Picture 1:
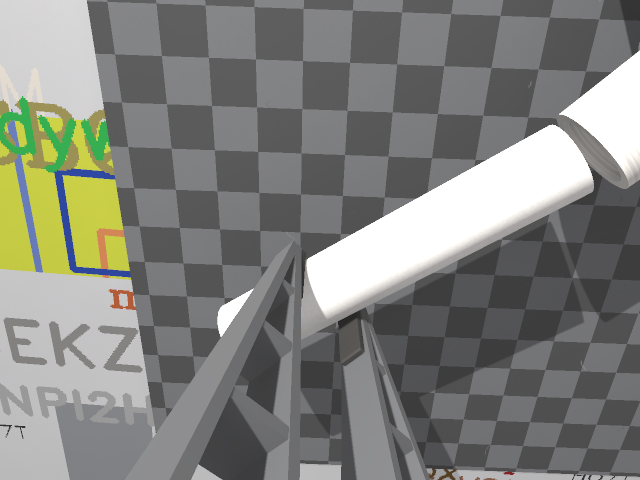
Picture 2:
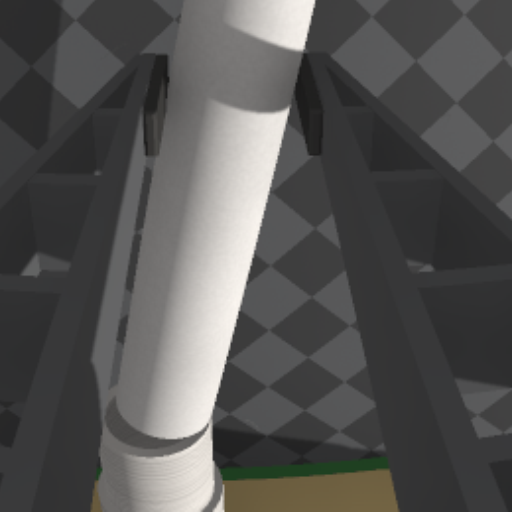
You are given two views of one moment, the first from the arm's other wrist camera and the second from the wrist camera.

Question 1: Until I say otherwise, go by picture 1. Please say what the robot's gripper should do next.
Tilt the held pipe's rear end 10° down in the image and 6° away from the camera, pivoting on its tip. Move the held pipe 2 mm down in the image and 3 mm away from the camera. Then push it straight in.
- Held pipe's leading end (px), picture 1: x=569, y=159
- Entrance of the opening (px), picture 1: x=590, y=151
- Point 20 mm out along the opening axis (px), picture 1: x=524, y=201
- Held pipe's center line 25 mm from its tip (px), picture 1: x=478, y=207
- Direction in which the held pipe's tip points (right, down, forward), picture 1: [0.85, -0.48, -0.22]
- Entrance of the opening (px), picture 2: x=151, y=414
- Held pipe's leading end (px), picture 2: x=164, y=403
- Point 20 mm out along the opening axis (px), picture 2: x=144, y=347
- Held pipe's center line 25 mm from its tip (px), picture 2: x=182, y=316
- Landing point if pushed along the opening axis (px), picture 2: x=165, y=420
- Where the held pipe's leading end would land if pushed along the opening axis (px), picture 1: x=588, y=144

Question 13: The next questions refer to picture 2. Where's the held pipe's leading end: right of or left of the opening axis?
Right

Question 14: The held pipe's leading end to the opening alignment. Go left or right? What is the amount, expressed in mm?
3 mm left
